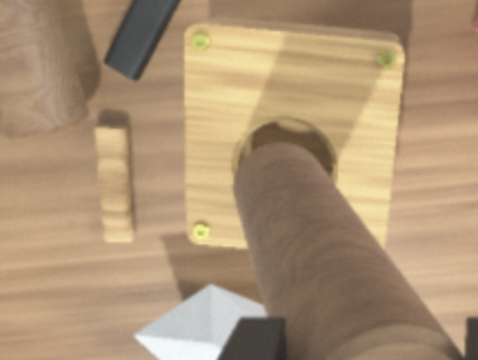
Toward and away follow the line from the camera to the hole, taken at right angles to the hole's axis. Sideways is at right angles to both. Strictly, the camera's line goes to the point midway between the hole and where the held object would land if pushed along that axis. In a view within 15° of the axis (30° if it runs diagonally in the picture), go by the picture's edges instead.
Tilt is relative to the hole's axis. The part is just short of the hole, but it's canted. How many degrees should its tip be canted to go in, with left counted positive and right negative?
-15°

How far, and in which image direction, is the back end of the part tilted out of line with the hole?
15° to the right

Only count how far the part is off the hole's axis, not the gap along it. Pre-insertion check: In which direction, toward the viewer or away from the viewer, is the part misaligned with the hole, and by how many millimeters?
Away from the viewer, 4.4 mm

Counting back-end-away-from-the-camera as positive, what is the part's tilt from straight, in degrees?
-7 degrees

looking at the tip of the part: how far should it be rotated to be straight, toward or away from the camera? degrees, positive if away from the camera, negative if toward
-7°

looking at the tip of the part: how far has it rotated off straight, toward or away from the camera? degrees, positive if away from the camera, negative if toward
+7°
